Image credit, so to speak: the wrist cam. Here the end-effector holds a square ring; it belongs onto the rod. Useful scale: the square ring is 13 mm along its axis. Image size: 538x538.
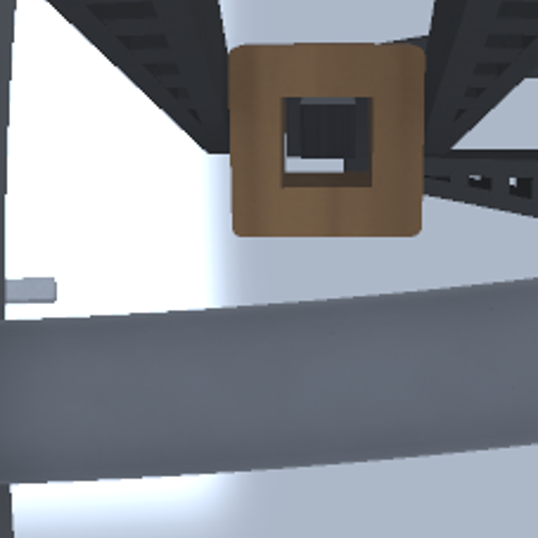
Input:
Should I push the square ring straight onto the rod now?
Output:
Yes. It's lined up and straight, so push it straight on.
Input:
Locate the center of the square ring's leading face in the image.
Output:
(326, 130)
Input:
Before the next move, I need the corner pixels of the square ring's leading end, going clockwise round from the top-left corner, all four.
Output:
(238, 43), (415, 43), (412, 215), (241, 216)
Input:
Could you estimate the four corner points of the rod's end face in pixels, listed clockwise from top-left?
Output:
(303, 107), (352, 107), (352, 155), (303, 155)
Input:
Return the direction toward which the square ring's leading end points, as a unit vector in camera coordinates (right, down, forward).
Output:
[-0.02, -0.27, 0.96]
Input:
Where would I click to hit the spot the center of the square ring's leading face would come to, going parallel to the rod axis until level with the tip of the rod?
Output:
(326, 129)
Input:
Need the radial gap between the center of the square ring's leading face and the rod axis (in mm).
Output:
0.4 mm
